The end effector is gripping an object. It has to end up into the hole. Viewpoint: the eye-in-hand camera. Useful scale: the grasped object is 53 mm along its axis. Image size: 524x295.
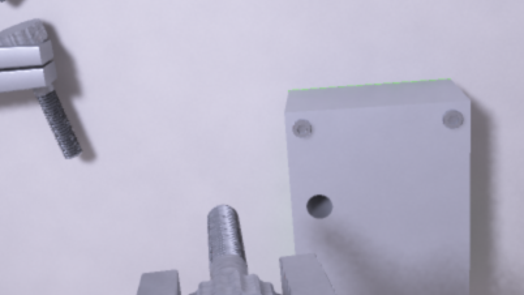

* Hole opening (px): (319, 206)
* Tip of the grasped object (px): (222, 218)
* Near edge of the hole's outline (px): (321, 194)
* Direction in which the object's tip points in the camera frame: [-0.03, -0.29, 0.96]
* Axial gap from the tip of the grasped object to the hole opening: 65.0 mm
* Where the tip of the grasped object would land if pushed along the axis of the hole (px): (249, 141)

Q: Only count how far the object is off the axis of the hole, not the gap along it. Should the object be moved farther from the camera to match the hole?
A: Yes

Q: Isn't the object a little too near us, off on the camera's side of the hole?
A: Yes

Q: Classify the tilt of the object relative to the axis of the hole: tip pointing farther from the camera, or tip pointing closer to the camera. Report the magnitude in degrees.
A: 2° farther

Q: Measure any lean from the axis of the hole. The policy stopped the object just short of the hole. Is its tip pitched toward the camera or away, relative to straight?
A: Its tip is pitched away from the camera.

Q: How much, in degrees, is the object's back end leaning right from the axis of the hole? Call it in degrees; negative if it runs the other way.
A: 10

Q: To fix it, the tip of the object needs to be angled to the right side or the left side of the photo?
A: It needs to be angled to the right side.
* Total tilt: 10°
